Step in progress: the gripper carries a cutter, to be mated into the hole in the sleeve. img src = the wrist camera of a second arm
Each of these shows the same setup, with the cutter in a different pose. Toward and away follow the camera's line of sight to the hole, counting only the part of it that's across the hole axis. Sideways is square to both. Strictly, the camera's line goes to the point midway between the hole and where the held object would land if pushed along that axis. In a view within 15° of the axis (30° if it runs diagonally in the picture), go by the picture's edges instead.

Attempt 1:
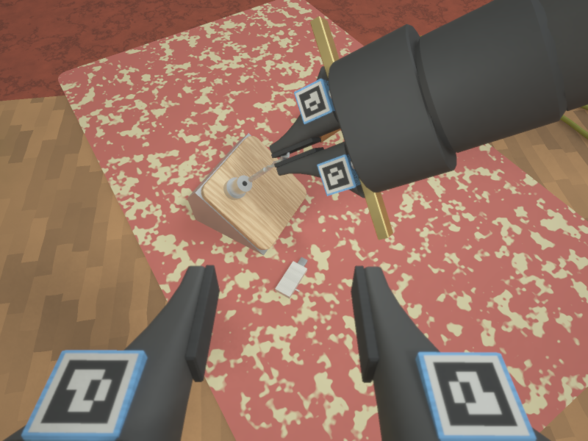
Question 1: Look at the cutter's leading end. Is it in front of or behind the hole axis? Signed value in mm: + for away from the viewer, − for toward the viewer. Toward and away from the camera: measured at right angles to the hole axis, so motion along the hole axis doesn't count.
-1.6
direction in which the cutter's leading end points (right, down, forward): [-0.53, 0.20, 0.83]
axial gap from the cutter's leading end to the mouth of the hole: 11.5 mm

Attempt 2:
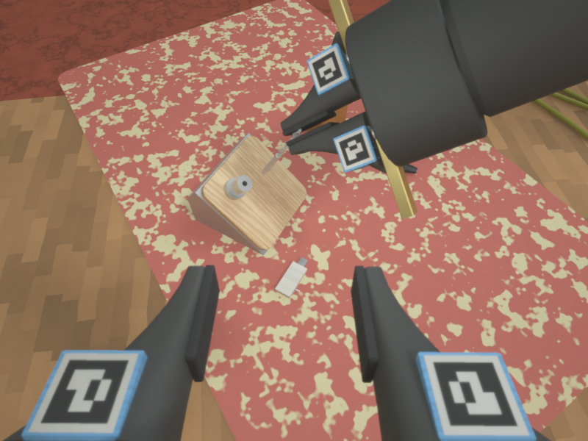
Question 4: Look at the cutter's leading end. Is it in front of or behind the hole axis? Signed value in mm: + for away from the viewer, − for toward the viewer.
-1.2
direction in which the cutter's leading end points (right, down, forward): [-0.45, 0.35, 0.83]
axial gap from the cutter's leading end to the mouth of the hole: 29.9 mm
